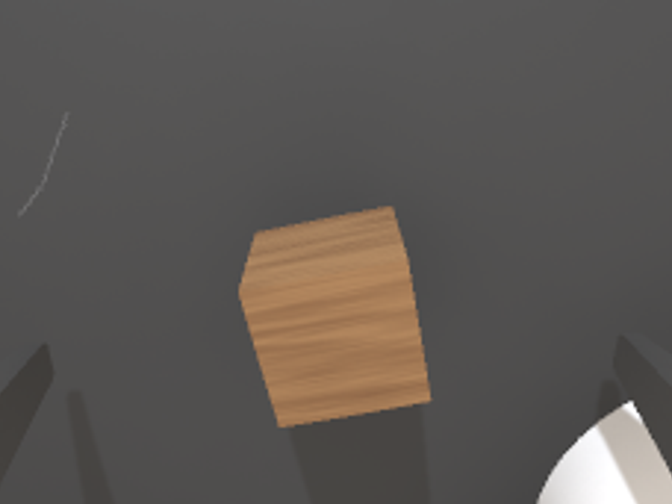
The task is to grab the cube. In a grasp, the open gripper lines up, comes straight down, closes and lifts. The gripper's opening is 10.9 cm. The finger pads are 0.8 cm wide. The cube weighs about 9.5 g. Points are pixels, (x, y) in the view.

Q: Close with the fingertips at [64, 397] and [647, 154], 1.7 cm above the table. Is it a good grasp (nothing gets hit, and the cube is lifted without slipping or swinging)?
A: Yes
